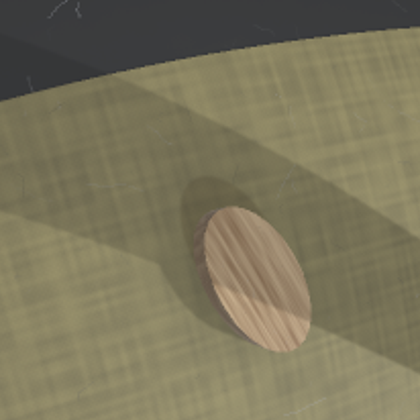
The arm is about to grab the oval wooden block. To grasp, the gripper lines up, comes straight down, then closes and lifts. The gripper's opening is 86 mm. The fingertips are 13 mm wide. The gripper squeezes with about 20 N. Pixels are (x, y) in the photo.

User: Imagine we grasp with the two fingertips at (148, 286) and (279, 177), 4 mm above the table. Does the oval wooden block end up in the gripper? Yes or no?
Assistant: Yes
